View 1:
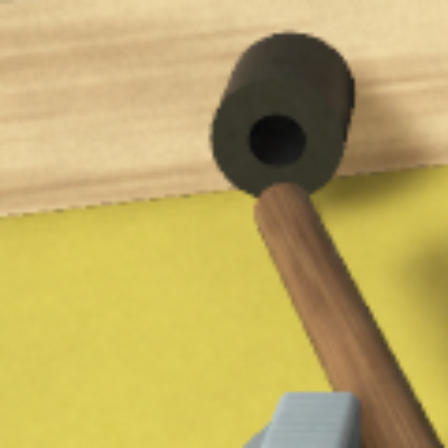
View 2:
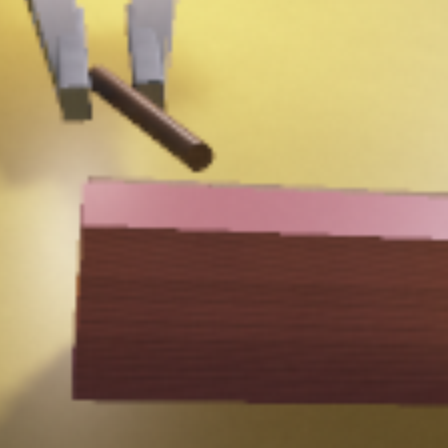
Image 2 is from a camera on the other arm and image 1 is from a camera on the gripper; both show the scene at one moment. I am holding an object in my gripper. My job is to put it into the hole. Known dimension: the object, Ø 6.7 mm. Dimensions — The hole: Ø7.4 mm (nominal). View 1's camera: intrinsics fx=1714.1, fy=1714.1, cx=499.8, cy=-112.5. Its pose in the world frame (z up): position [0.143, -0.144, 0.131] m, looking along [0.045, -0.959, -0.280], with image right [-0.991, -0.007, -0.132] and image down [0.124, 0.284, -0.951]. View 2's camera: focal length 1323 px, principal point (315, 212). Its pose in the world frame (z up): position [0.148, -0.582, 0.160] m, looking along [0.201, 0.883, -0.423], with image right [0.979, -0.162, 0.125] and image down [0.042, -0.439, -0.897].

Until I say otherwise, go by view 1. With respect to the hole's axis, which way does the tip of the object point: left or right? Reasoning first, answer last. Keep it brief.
Tip at (282, 210)
30 mm back along its center line: (352, 350)
If it were straight, that would be at (241, 355)
The difference has a component of 105.8 px right
At about 10.36 px/mm, that's 105.8 / 10.36 = 10.2 mm
Its rear end leans asin(10.2 / 30) = 20° that way, so its tip points left
Final answer: Left

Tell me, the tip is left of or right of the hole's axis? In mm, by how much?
2.9 mm right

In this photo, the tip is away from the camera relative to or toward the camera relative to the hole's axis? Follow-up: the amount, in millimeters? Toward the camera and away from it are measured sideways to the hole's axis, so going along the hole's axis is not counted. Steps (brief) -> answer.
View 1: tip at (282, 210), hole at (277, 140)
View 2: tip at (199, 157), hole at (233, 229)
Let g be the gap along the axis, d the offset away from view 1's camera, and s the offset to the right in view 1
s ≈ 2.9 mm
In view 1 it looks 7.2 mm out along the axis: 0.44 g + 0.9 d - 0.01 s = 7.2
In view 2 it looks 17.0 mm out along the axis: 0.46 g - 0.88 d - 0.11 s = 17.0
Solving: g = 27.4 mm, d = -5.4 mm
Final answer: 5.4 mm toward
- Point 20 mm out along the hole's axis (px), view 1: (254, 213)
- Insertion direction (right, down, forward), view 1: [0.01, -0.28, 0.96]
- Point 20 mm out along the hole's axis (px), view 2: (223, 187)
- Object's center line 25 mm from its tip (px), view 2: (153, 121)
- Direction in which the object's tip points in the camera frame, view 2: [0.50, 0.37, -0.79]
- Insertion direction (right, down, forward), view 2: [0.16, 0.44, -0.88]
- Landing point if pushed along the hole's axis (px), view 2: (211, 212)
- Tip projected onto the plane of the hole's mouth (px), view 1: (309, 111)
